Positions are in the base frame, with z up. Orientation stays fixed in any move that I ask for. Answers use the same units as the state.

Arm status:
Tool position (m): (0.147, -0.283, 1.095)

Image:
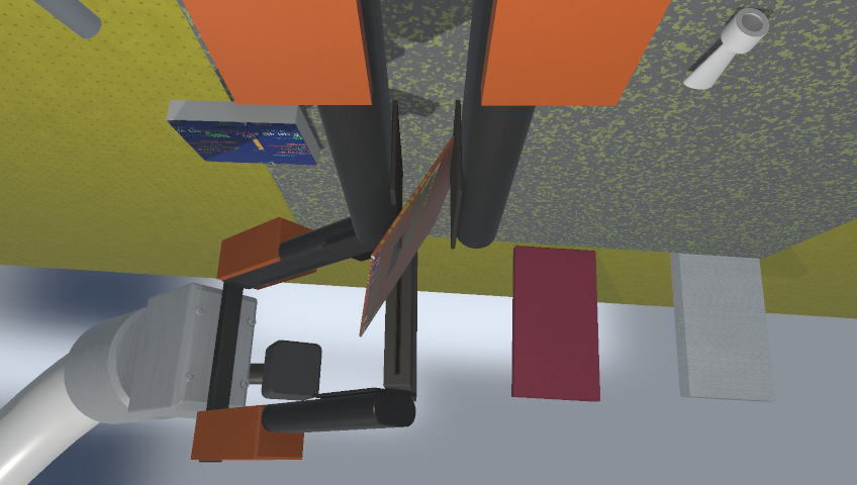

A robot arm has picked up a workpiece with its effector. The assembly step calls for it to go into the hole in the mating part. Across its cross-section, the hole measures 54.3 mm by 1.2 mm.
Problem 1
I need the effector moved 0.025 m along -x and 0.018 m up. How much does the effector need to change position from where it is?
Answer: (-0.025, 0.000, 0.018)
